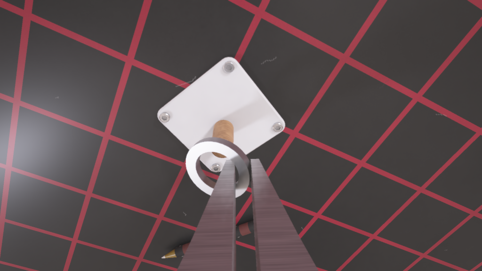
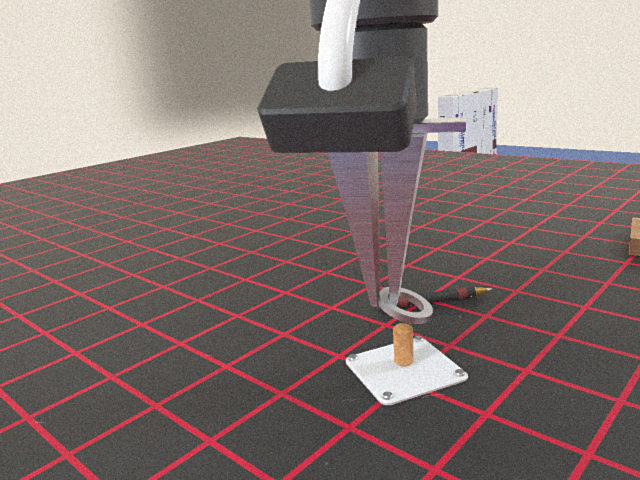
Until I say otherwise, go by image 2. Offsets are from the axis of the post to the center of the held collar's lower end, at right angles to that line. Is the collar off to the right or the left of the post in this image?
The right

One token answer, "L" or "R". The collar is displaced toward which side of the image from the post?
R

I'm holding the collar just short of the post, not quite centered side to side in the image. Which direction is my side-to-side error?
Rightward.

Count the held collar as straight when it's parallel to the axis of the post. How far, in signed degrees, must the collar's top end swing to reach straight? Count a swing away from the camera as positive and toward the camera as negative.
+3°

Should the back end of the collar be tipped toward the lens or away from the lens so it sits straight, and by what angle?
Away from the lens, 3°

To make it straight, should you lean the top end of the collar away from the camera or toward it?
away

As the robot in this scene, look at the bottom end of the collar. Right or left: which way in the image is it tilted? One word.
left

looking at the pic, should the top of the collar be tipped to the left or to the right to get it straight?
left

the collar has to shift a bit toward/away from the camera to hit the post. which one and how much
toward, 3 mm

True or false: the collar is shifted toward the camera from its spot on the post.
False

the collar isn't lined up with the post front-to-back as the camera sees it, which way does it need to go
forward, toward the camera
